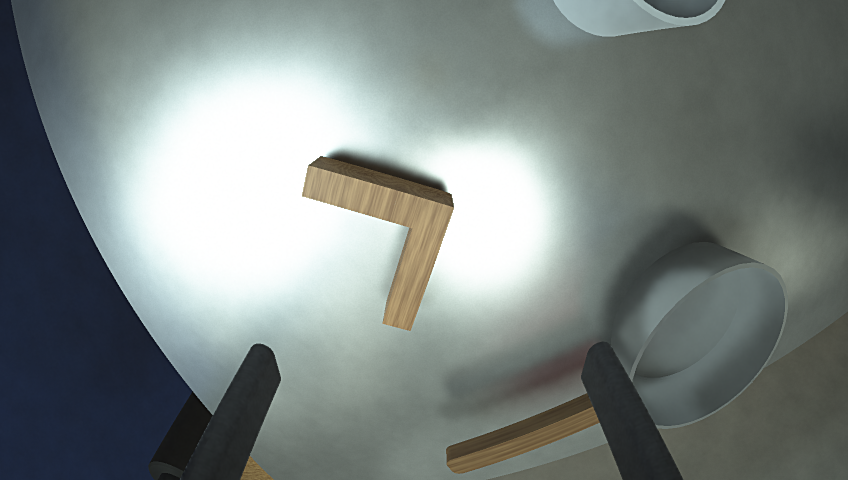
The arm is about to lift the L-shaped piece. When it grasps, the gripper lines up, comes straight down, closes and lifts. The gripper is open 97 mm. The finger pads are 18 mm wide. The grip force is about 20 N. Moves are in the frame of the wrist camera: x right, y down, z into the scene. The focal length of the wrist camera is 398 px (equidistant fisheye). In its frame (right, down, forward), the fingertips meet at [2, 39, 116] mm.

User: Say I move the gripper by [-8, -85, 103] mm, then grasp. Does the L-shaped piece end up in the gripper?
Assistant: No.

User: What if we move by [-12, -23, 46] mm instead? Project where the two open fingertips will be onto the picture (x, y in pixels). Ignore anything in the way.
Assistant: [288, 279] and [517, 279]

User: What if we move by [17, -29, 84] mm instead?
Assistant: [365, 261] and [553, 259]

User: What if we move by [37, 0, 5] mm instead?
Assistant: [394, 364] and [668, 348]

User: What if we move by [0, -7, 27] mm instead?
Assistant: [301, 324] and [557, 323]
